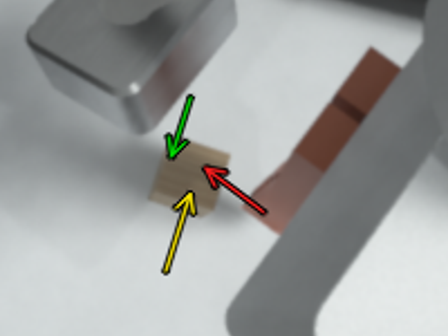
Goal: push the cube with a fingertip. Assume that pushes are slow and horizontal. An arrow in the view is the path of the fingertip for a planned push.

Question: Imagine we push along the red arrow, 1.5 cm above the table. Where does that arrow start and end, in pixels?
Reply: From (263, 212) to (206, 168)

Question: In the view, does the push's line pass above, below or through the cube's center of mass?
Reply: Above it

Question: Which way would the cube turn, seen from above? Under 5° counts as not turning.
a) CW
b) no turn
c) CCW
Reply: c
